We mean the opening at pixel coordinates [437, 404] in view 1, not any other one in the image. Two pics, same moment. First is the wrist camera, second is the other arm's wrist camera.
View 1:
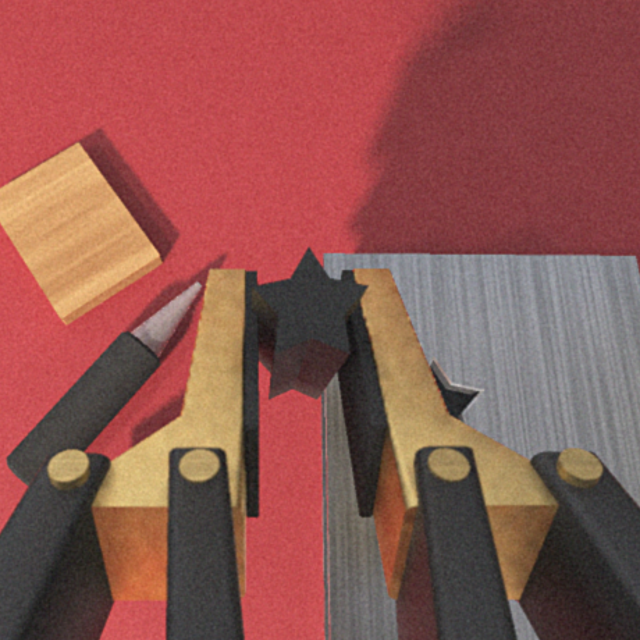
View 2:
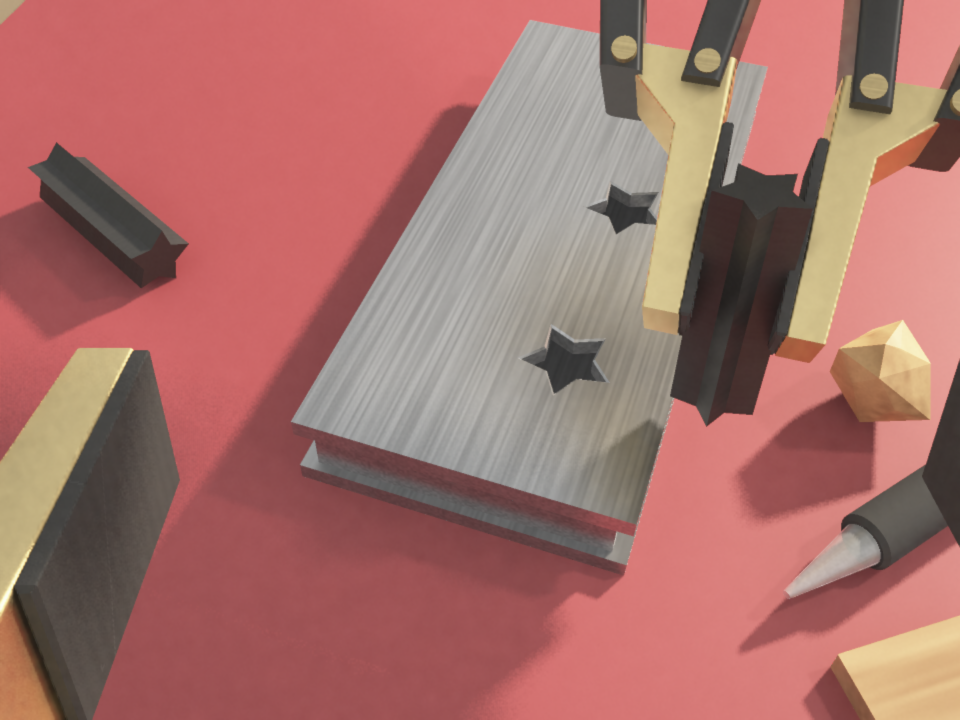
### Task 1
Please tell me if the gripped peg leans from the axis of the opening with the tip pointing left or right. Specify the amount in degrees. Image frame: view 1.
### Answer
left, 2°
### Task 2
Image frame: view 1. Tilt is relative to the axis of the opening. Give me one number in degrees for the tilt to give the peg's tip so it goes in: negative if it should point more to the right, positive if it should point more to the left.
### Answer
-2°
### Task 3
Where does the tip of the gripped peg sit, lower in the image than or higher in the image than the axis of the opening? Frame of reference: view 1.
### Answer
higher
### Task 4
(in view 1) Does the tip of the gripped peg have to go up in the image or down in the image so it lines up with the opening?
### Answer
down
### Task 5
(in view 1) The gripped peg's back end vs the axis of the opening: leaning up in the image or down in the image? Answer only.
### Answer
down
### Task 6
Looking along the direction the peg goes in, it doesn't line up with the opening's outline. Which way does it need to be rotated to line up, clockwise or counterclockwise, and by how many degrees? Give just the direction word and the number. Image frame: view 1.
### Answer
clockwise 2
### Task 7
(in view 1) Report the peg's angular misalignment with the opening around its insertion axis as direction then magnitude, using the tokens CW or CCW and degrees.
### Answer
CCW 2
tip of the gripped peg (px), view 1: (291, 366)
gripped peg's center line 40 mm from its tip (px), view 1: (305, 320)
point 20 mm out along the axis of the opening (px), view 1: (461, 383)
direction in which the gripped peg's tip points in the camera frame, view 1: [0.01, 0.30, 0.95]
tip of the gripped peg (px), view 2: (712, 396)
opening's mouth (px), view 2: (567, 359)
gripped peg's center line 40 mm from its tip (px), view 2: (752, 236)
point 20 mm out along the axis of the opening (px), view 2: (575, 293)
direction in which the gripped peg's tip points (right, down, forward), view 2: [-0.01, 0.72, 0.70]
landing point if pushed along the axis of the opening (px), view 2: (706, 418)
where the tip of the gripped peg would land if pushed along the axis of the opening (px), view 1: (291, 375)
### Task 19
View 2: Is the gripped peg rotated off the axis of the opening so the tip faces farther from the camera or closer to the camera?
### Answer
closer
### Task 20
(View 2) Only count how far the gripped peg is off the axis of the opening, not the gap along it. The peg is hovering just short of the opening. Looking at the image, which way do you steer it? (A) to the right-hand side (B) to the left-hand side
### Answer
B
